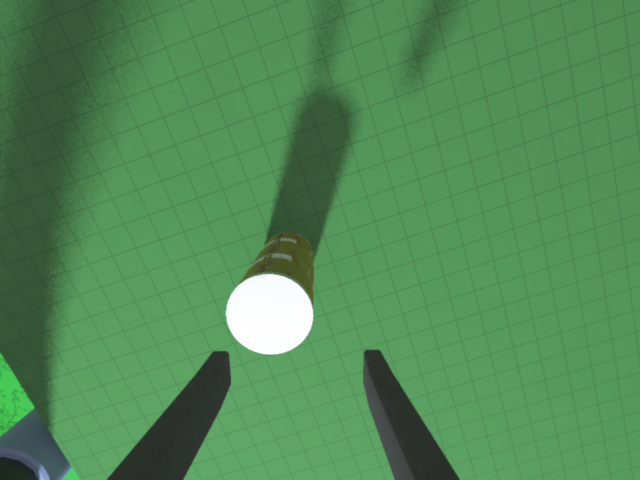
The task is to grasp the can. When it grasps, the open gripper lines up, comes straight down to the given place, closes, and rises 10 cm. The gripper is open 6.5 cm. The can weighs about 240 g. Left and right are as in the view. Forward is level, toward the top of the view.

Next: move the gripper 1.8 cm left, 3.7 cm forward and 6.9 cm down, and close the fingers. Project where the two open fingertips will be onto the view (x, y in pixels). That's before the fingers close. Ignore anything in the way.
[226, 258] and [322, 257]

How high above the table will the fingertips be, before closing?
10.8 cm

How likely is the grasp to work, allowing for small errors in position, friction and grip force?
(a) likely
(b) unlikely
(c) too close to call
b
